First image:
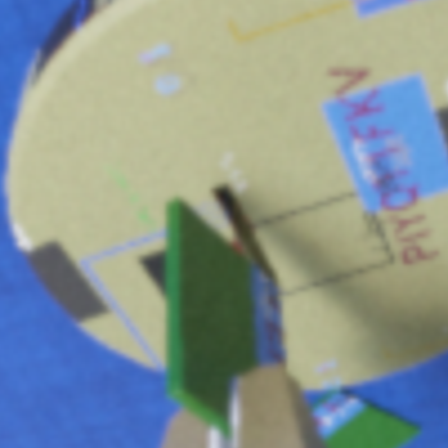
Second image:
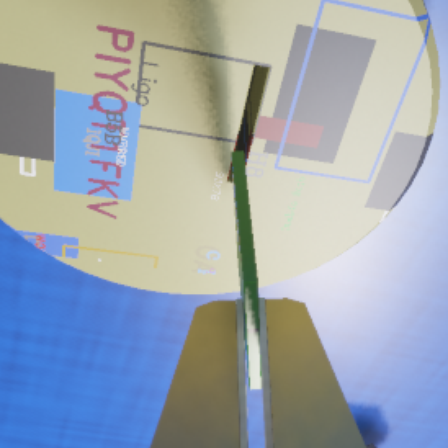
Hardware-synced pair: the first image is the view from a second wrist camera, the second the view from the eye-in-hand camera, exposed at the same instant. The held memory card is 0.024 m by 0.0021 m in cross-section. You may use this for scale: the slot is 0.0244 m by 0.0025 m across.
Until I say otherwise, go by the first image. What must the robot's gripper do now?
Swing the held memory card's tail end 4° toward the viewer, pivoting on its leading end. Turn it 13° clockwise, as seen from its tail end. Move the held memory card 4 mm to the right and 9 mm away from the viewer. Then push it straight in.
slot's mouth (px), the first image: x=250, y=243
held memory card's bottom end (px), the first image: x=226, y=246
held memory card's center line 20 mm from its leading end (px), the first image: x=231, y=359
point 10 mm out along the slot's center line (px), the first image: x=253, y=288
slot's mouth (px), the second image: x=247, y=128
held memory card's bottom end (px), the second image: x=240, y=208
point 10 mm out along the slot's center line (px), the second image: x=249, y=164
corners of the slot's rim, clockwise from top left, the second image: x=254, y=65, x=269, y=68, x=240, y=183, x=227, y=181
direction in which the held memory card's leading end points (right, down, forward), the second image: [-0.11, -0.76, 0.64]
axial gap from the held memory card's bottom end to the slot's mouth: 10 mm
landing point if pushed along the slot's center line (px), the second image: x=238, y=171
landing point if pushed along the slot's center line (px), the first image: x=224, y=200
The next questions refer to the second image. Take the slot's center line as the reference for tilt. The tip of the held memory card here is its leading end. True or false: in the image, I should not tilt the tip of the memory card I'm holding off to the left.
True
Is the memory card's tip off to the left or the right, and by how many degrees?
The left, 2°
